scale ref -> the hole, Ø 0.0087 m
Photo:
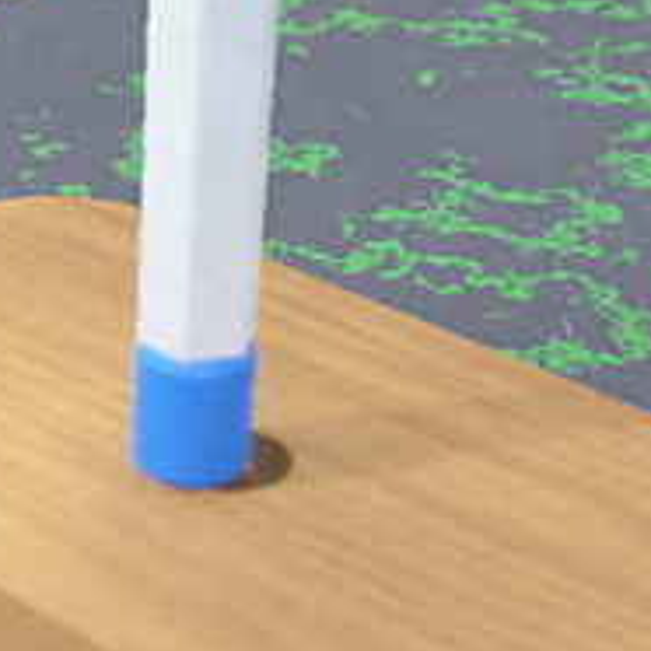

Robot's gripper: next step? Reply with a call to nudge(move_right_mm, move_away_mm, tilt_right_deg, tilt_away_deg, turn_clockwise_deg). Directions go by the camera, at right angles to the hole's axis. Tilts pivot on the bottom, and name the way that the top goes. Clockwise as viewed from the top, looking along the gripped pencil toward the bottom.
nudge(2.7, 1.8, -1, -1, 0)

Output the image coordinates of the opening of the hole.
(230, 458)

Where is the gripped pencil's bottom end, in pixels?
(189, 468)

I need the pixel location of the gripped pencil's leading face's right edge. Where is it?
(233, 470)

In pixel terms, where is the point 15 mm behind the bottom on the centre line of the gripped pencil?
(201, 258)

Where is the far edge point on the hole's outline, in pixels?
(231, 427)

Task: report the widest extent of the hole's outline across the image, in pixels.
128

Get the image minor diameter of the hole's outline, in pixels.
64

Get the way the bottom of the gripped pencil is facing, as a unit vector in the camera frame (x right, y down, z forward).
[-0.04, 0.80, 0.60]

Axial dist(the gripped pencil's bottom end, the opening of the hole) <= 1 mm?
yes

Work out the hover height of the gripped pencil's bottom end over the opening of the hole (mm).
0.2

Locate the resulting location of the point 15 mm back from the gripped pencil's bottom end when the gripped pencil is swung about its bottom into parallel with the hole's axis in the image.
(196, 259)

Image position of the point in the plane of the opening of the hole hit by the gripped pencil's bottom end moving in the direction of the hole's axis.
(189, 470)
